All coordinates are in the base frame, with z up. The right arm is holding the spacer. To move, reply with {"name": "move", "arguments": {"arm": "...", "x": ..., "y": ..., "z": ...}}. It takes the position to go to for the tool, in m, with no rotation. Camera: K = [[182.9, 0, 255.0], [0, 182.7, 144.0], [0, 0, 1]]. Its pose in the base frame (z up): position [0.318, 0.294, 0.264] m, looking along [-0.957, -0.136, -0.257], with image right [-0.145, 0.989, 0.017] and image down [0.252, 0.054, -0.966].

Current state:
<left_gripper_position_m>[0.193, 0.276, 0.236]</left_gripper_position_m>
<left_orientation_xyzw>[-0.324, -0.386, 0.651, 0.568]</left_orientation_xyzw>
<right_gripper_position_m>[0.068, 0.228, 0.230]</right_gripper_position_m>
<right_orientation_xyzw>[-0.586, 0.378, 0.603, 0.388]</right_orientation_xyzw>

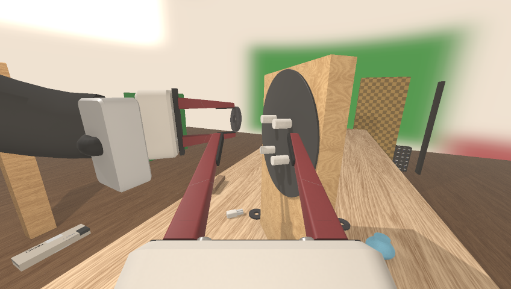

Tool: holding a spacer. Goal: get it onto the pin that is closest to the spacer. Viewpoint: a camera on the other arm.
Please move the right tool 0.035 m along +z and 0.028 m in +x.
{"name": "move", "arguments": {"arm": "right", "x": 0.096, "y": 0.228, "z": 0.265}}
